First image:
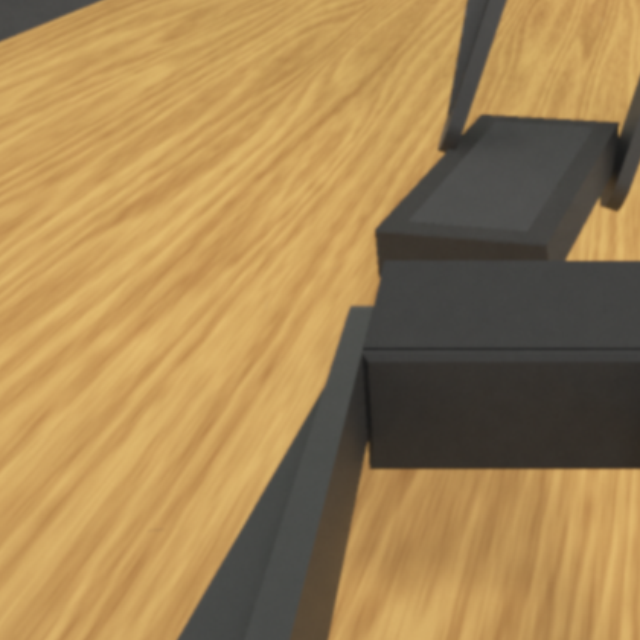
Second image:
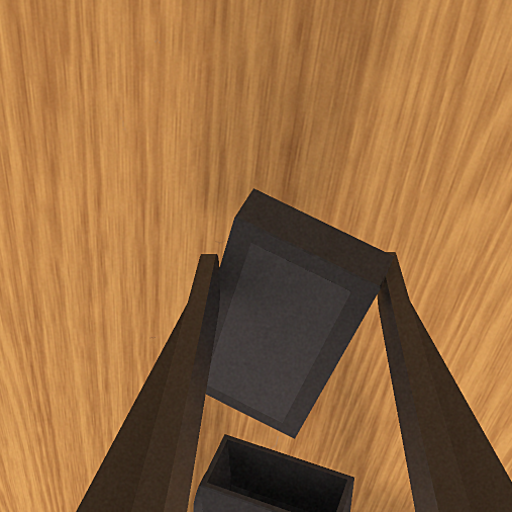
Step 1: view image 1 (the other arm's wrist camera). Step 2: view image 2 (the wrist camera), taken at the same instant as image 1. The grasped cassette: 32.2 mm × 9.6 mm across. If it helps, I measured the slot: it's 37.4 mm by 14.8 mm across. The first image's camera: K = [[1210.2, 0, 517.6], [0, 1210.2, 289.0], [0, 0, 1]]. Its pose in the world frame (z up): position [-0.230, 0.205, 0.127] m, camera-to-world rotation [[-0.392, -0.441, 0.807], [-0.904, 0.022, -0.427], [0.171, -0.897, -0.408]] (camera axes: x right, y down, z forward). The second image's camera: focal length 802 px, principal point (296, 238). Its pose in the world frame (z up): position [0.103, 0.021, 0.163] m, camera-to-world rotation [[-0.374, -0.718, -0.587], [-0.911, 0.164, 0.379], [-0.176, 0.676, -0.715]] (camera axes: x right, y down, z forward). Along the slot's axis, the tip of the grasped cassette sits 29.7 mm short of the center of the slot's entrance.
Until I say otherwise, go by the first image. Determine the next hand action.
Tilt the grasped cassette's rear end 15° left, pivoting on its tip. Shift the grasped cassette 10.1 mm right and 5.4 mm towards the camera. Then guide it straight in.
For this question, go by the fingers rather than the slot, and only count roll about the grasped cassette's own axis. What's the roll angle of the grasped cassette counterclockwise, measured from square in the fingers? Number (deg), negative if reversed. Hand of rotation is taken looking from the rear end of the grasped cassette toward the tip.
-23
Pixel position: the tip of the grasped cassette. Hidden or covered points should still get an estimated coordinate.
(460, 261)
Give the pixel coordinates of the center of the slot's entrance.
(518, 312)
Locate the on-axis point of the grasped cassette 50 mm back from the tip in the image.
(528, 166)
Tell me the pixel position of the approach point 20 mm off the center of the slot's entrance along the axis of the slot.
(518, 259)
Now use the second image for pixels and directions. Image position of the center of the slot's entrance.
(277, 481)
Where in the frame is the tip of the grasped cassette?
(246, 397)
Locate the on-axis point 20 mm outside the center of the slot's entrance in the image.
(277, 443)
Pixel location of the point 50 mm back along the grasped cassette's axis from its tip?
(292, 291)
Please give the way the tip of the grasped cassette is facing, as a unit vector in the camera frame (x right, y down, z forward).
[-0.25, 0.62, 0.75]
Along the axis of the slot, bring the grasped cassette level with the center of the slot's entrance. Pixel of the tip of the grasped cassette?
(249, 455)
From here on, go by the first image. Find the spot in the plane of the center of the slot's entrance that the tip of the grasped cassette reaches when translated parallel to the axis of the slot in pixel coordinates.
(451, 339)
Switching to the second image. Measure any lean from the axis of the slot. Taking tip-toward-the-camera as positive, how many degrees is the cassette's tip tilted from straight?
-7 degrees
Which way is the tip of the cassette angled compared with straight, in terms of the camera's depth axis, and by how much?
Away from the camera, 7°
